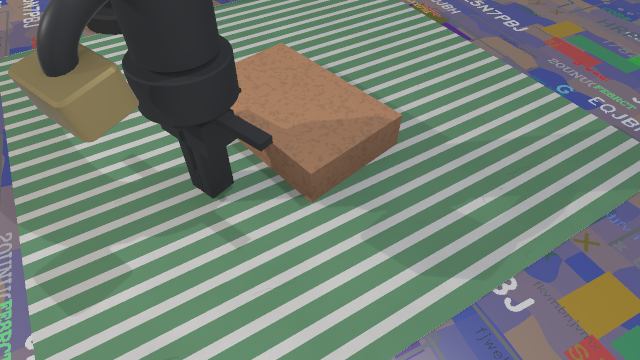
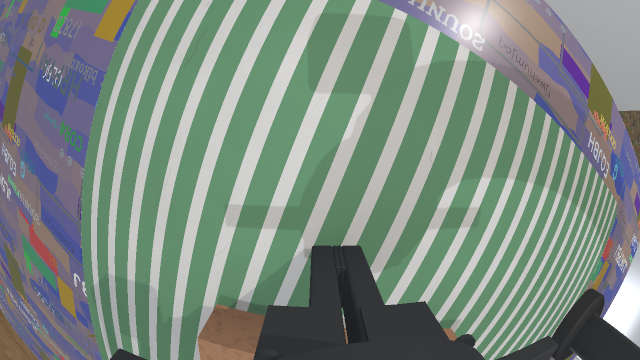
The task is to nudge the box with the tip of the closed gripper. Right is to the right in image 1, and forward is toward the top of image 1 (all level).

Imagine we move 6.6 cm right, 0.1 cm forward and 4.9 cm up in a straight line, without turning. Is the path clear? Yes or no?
Yes
